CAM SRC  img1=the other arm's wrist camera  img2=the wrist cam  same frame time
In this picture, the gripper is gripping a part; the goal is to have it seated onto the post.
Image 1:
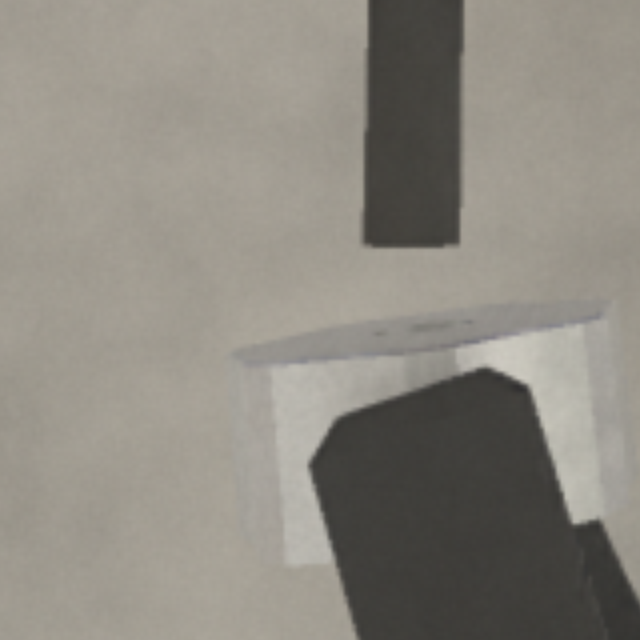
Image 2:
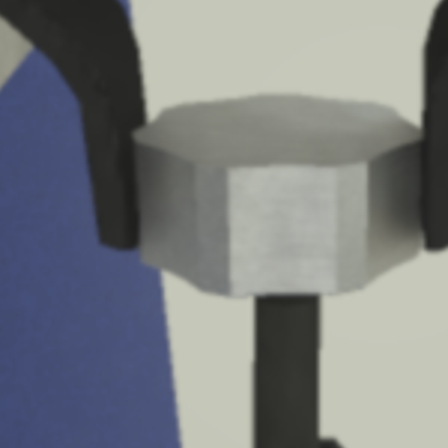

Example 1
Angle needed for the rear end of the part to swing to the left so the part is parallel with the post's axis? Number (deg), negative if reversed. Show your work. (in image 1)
Leading end at (424, 327)
10 mm back along its center line: (438, 463)
If it were straight, that would be at (422, 464)
The difference has a component of 16.1 px to the right
At about 13.26 px/mm, that's 16.1 / 13.26 = 1.2 mm
Its rear end leans asin(1.2 / 10) = 7° that way, so its leading end points to the left
=> 7
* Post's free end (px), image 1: (411, 245)
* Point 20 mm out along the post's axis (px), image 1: (406, 519)
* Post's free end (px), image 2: (287, 295)
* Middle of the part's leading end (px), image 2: (281, 244)
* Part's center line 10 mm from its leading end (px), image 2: (280, 157)
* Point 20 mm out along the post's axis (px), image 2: (288, 118)
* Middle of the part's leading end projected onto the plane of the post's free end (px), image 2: (281, 298)
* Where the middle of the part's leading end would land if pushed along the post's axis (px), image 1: (426, 245)
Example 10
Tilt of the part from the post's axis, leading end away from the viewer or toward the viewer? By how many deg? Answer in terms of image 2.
7 degrees away
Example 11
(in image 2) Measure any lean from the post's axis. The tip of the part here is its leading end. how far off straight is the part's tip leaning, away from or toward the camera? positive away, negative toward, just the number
+7°
